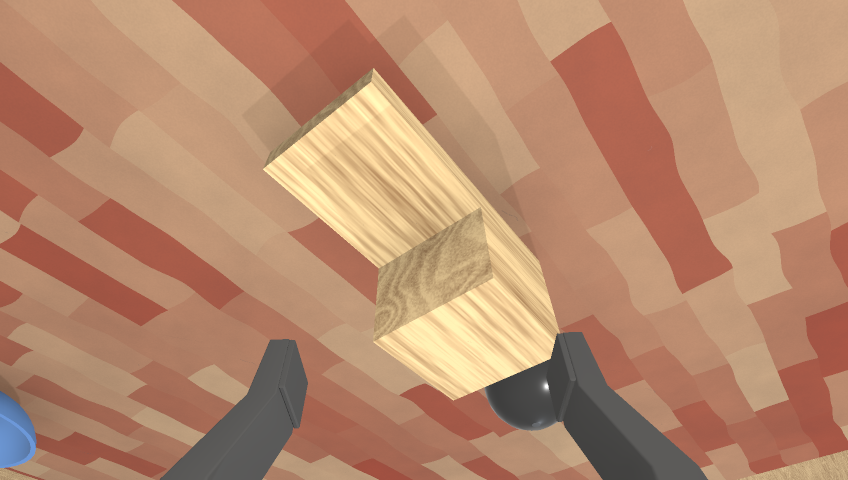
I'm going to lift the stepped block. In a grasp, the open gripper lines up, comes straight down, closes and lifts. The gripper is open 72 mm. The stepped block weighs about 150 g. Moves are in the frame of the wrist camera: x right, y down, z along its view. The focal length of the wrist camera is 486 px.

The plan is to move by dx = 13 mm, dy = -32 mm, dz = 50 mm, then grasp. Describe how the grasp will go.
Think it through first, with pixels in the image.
Open fingertips: [367, 247] and [551, 243]
Their height above the table: 40 mm
Way in: clear.
The fingers overlap it by 17 mm from their tips.
They meet a corner or a slope.
That's too steep for friction to hold.
Answer: It slips out as the fingers close.
